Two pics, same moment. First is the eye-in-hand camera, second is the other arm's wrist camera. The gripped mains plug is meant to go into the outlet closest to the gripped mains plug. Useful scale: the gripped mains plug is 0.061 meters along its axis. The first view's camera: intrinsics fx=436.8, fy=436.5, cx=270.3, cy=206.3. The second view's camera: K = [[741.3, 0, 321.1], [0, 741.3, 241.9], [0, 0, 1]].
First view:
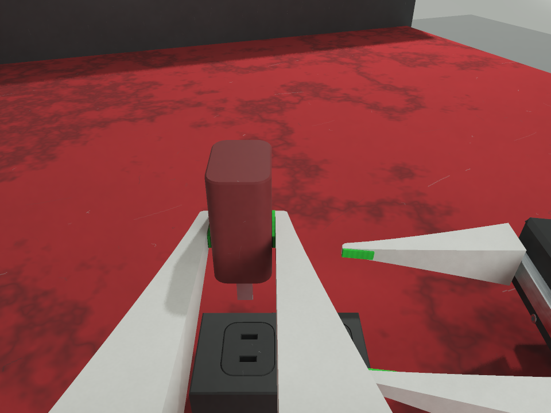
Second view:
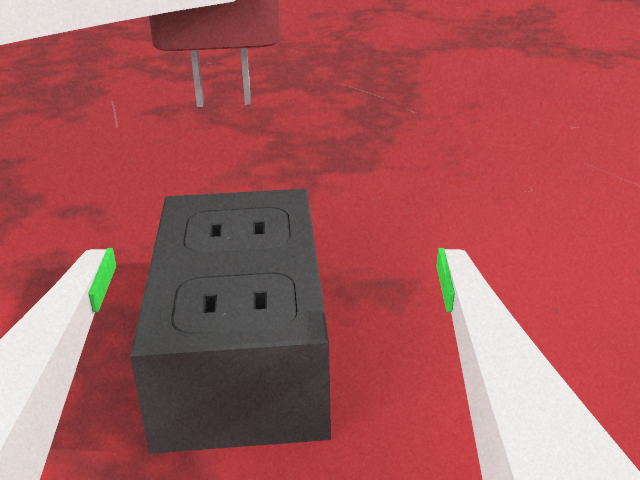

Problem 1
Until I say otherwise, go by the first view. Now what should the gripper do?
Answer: It's lined up and straight, so push it straight in.
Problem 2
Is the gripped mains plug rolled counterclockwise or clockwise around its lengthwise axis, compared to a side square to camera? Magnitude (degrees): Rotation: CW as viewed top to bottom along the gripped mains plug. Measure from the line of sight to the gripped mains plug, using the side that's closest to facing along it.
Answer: clockwise, 5 deg
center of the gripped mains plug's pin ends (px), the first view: (246, 288)
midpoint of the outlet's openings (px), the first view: (248, 347)
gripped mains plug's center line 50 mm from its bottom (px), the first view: (241, 187)
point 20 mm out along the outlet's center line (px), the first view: (247, 318)
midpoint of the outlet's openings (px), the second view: (237, 228)
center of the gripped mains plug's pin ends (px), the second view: (224, 103)
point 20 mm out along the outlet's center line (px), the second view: (231, 166)
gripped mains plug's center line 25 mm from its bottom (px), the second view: (215, 8)
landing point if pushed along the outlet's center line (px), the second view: (236, 228)
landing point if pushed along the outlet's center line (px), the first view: (248, 348)
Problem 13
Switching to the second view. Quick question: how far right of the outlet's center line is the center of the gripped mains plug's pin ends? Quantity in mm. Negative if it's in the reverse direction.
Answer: 0
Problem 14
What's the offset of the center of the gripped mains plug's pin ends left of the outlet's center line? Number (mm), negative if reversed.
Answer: 0
